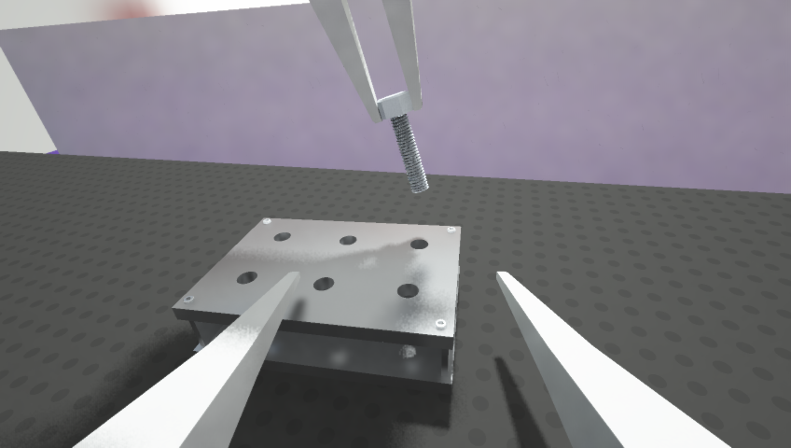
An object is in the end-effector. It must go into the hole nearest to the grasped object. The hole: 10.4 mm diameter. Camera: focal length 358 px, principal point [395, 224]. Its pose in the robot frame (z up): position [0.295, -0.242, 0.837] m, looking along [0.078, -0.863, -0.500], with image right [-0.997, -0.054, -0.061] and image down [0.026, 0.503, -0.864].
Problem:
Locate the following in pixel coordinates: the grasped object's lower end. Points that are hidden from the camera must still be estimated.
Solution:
[420, 189]
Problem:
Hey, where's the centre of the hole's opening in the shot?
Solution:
[419, 244]
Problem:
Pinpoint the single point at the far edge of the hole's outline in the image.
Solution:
[419, 239]
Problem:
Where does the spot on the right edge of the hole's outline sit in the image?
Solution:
[428, 244]
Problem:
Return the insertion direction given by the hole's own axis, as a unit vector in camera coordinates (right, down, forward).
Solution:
[0.06, 0.86, 0.50]
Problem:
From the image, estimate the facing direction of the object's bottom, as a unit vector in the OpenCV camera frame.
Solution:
[0.30, 0.88, 0.36]
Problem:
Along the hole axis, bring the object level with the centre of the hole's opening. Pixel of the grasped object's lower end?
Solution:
[421, 232]
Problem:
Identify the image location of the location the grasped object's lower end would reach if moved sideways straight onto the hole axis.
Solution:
[417, 199]
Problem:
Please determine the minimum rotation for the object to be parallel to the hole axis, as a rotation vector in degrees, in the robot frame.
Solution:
[-7, -14, 0]
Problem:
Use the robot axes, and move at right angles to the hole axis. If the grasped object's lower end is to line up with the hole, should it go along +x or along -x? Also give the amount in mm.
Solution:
1.5 mm +x
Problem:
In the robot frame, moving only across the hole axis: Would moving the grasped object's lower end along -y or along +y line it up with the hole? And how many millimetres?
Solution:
12.8 mm +y
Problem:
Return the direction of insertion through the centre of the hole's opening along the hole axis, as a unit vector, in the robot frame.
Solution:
[0.00, 0.00, -1.00]
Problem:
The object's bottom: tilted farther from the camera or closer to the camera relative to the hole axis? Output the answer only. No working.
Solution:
closer
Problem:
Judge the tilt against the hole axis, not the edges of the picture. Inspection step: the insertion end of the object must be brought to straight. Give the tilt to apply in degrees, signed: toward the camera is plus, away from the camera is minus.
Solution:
-7°
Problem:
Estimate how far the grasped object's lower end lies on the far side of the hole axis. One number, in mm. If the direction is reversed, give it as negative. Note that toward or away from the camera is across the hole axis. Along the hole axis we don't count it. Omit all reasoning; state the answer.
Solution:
12.7
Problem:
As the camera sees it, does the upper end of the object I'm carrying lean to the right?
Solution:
No
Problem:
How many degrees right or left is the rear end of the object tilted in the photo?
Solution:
14° left.
